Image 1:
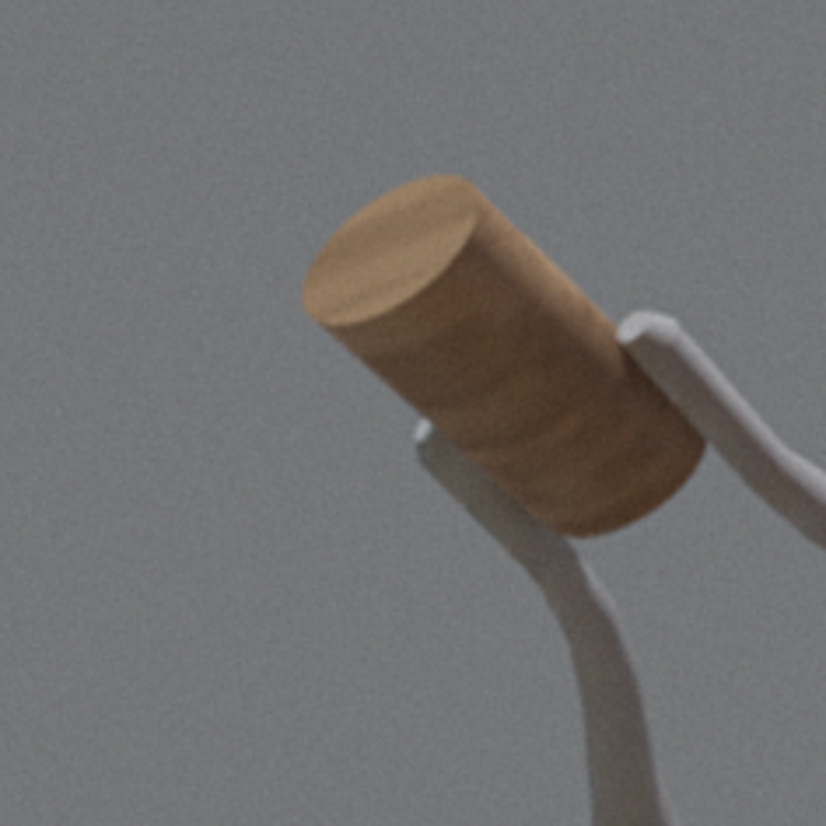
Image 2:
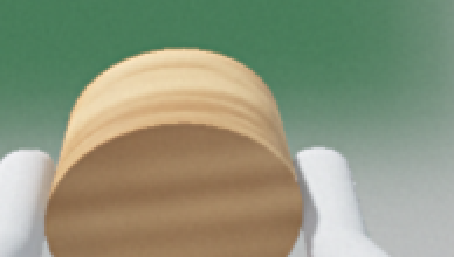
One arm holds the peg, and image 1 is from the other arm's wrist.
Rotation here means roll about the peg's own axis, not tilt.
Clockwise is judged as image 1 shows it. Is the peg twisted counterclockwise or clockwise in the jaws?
Clockwise
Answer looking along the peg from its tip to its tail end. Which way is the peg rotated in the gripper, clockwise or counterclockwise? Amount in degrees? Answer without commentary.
Clockwise, 7 degrees
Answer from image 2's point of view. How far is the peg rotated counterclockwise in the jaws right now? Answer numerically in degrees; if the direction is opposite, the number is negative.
7
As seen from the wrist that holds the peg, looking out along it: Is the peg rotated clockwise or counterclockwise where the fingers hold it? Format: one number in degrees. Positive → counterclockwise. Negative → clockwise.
7
